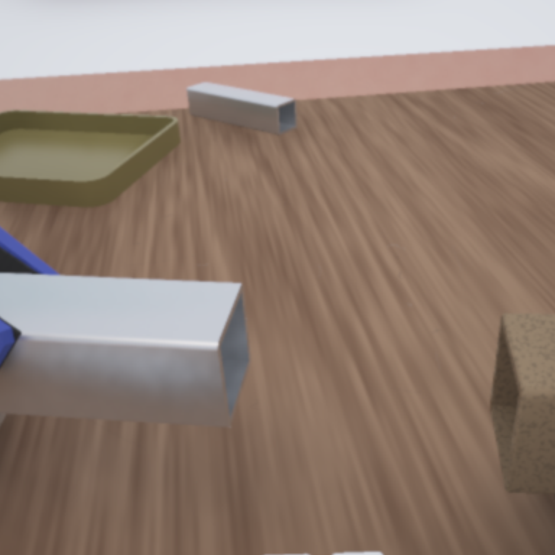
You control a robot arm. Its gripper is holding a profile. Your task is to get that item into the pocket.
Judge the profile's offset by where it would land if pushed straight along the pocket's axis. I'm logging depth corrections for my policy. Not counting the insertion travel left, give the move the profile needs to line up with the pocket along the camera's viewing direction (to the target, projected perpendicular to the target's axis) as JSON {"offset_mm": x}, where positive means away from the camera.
{"offset_mm": 6.5}
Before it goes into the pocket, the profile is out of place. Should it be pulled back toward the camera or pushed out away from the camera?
Pushed out
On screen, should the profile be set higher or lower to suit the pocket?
lower
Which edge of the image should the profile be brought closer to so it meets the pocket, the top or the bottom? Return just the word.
bottom
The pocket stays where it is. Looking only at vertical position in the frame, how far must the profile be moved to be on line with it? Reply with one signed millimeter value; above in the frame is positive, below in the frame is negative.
-7.1 mm
